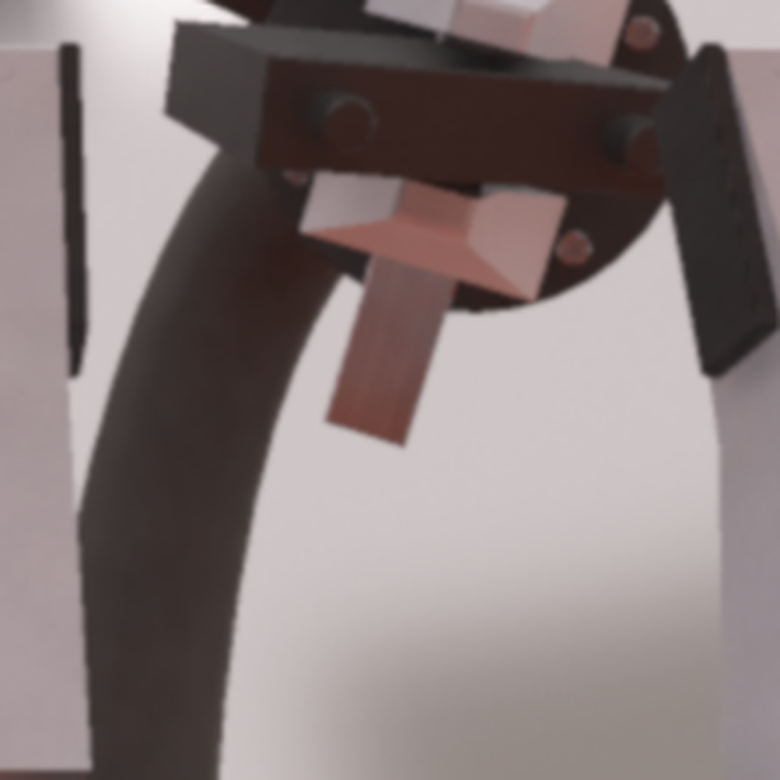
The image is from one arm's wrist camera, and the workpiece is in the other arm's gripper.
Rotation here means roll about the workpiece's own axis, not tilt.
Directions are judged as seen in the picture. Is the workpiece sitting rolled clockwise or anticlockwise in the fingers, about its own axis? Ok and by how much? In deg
9.3 degrees anticlockwise

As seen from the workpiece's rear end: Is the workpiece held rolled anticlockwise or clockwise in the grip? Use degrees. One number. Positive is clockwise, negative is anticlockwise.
9.3

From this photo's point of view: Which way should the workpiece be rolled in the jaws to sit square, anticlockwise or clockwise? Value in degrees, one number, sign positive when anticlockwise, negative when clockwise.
-9.3
